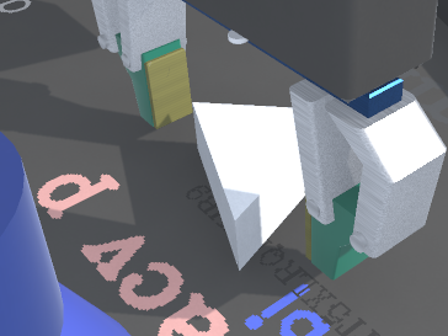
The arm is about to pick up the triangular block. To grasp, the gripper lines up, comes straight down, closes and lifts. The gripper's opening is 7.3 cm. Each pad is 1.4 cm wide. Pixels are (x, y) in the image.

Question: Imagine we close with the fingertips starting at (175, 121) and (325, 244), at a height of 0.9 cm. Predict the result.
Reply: It's held firmly, and lifts cleanly.
